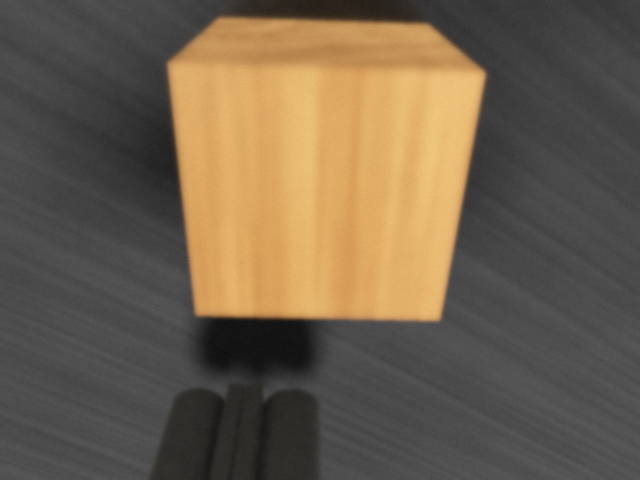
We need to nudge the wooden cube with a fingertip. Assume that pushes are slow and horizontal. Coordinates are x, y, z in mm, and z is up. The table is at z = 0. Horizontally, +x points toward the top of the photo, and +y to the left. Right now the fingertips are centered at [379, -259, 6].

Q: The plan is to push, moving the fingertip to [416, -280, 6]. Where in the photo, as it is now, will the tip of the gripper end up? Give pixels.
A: [403, 194]

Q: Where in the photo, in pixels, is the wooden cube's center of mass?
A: [321, 158]

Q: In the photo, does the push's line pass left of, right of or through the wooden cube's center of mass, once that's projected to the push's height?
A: Right of it

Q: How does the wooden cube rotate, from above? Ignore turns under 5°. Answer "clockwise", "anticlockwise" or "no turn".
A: anticlockwise
